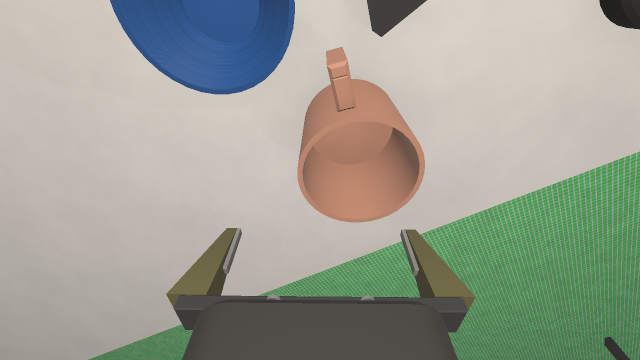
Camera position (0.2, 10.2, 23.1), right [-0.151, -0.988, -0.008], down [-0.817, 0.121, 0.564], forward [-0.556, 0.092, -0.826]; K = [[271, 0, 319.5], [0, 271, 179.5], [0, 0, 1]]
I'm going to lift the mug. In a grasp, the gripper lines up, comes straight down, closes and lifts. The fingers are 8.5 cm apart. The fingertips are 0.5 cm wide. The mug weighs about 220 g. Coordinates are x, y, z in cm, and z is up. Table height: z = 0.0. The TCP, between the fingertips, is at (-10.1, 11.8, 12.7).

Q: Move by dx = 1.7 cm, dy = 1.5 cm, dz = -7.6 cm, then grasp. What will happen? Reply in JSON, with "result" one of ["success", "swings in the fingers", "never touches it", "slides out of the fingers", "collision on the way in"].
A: {"result": "success"}

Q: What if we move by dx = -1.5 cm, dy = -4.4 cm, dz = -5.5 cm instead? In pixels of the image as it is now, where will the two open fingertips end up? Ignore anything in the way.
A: (325, 184) and (443, 185)

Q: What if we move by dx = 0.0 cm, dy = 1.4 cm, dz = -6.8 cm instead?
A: (246, 167) and (360, 167)

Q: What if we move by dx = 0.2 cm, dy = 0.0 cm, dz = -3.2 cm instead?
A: (253, 191) and (388, 192)

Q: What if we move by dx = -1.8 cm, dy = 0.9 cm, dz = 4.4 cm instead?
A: (209, 333) and (402, 335)

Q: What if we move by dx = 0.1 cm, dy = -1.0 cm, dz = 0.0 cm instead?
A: (258, 227) and (419, 228)

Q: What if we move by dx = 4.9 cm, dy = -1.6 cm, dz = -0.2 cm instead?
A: (243, 142) and (439, 143)

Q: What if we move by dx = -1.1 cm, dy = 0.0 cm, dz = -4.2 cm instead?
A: (261, 198) and (385, 199)

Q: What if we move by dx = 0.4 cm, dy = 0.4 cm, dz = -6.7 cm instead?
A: (257, 162) and (373, 162)
